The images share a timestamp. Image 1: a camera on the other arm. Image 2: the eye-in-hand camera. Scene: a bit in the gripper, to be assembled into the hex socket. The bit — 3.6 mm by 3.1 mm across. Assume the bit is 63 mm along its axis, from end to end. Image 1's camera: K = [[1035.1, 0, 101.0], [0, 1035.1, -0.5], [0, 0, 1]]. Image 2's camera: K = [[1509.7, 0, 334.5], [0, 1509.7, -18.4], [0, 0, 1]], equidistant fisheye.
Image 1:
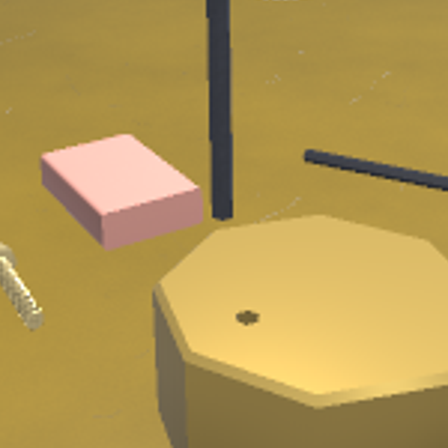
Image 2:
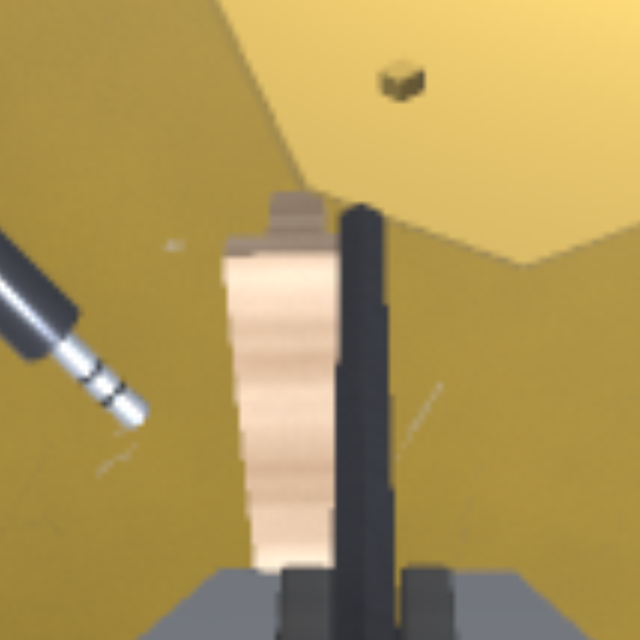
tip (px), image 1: [222, 215]
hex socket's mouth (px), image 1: [247, 317]
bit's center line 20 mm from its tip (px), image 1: [220, 92]
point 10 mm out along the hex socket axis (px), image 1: [246, 261]
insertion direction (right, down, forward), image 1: [0.06, 0.96, 0.28]
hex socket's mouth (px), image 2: [401, 80]
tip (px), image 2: [361, 223]
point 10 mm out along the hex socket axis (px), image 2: [404, 133]
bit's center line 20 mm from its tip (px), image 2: [362, 389]
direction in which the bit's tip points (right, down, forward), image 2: [0.01, -0.35, 0.94]
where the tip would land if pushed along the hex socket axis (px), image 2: [362, 109]
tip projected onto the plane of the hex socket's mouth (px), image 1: [225, 325]
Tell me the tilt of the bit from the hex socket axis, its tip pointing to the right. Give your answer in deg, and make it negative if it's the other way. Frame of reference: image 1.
0
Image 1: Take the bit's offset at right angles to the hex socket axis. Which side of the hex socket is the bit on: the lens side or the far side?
the lens side
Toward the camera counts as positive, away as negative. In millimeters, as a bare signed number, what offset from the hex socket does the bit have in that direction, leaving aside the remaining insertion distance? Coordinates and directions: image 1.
2.3
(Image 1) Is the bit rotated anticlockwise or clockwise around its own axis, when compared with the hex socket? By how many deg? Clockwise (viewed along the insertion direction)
Unclear from this view: probably between 5 deg clockwise and 30 deg anticlockwise. I'd look again from closer, or from another side.
